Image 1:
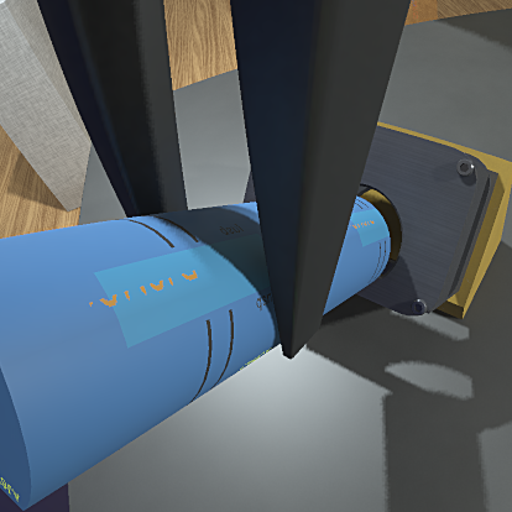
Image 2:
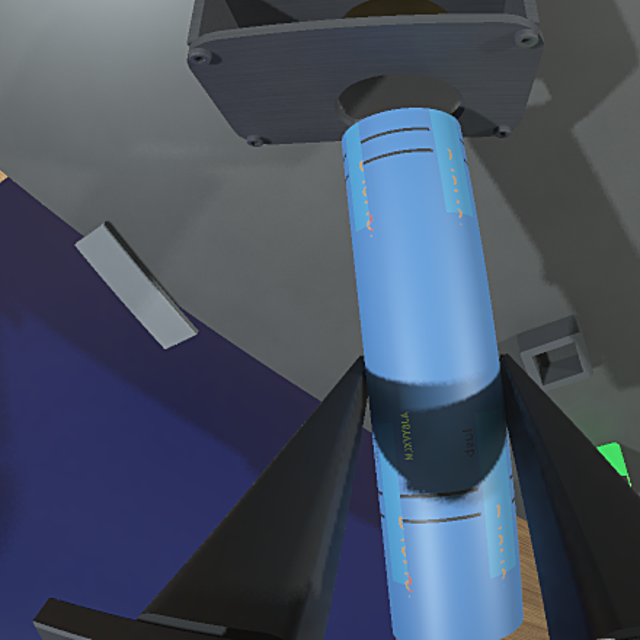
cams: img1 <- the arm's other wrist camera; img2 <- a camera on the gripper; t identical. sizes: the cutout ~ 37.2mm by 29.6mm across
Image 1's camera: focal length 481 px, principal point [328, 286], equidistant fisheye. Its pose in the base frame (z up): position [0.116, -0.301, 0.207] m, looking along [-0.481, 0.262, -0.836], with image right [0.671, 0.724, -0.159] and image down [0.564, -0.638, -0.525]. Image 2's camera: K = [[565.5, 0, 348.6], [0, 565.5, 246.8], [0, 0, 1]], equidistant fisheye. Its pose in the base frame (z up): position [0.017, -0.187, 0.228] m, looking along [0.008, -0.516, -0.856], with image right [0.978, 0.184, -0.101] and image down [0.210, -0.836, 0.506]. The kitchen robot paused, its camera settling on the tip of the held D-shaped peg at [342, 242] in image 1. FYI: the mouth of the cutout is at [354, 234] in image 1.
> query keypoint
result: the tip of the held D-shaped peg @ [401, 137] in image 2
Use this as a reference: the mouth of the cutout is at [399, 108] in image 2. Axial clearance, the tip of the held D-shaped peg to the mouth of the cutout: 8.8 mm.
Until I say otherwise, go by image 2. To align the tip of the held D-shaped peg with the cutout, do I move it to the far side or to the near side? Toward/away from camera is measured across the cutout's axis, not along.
Near side
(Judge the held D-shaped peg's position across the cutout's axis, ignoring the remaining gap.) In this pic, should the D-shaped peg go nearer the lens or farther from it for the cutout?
Nearer
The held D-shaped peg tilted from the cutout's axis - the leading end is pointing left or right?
Left
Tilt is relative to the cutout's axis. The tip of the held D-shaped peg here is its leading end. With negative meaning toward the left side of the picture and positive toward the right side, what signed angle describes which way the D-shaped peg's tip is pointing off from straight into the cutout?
-7°
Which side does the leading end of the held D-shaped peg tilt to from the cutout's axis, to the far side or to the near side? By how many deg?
0°
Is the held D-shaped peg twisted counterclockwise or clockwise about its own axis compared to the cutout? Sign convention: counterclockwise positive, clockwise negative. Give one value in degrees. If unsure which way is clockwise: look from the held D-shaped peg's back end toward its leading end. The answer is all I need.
0
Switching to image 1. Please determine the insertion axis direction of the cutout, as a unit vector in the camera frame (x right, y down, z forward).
[0.48, -0.17, 0.86]
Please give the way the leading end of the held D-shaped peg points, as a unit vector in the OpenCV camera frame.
[0.38, -0.21, 0.90]
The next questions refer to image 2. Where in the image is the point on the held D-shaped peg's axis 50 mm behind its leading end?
[424, 304]
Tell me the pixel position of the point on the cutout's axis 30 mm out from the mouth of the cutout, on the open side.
[401, 202]
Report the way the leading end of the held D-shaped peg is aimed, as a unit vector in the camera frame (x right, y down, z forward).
[-0.10, -0.96, 0.27]
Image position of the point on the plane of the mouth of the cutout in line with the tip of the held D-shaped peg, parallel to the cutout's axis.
[400, 111]
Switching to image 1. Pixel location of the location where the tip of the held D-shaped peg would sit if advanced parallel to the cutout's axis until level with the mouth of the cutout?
[353, 240]
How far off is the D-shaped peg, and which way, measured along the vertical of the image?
2.0 mm toward the bottom
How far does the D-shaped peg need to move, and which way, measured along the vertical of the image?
2.0 mm toward the top
